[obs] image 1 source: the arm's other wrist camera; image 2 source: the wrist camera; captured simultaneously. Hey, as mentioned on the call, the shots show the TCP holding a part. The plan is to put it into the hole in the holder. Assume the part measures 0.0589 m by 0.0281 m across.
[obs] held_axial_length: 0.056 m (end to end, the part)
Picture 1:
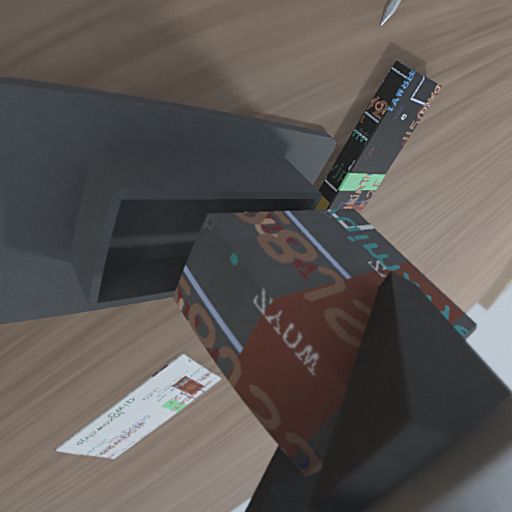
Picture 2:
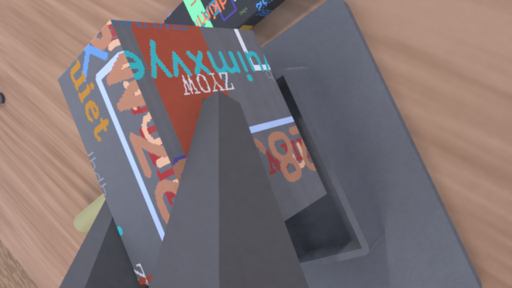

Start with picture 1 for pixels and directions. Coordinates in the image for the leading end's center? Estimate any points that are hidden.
[271, 246]

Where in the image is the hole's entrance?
[214, 246]

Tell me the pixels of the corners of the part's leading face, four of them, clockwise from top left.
[206, 214], [349, 209], [312, 266], [175, 292]

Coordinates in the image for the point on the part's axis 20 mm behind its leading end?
[313, 295]

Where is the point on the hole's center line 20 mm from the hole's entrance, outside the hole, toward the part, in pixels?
[256, 302]

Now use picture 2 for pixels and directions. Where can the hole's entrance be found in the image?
[286, 175]

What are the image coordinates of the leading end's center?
[260, 127]

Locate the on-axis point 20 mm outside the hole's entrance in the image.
[252, 191]

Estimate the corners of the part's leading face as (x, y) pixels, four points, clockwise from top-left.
[204, 71], [253, 34], [324, 191], [265, 212]

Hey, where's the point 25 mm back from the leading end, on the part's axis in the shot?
[212, 139]

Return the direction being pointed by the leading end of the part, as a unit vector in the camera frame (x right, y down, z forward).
[0.58, -0.18, 0.80]

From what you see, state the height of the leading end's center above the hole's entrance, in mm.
2.5

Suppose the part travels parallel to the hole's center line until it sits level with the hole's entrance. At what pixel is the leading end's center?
[264, 125]

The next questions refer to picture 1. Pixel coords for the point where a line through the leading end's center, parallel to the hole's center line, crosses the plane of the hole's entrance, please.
[266, 240]

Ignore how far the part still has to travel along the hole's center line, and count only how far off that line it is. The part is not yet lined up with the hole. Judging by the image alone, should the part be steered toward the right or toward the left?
Toward the left

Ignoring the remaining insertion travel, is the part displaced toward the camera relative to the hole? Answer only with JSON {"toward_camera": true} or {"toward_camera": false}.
{"toward_camera": false}

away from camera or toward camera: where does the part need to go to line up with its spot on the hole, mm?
toward camera, 14.4 mm

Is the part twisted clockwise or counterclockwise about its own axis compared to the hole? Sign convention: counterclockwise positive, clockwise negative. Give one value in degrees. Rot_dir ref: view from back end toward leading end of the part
0
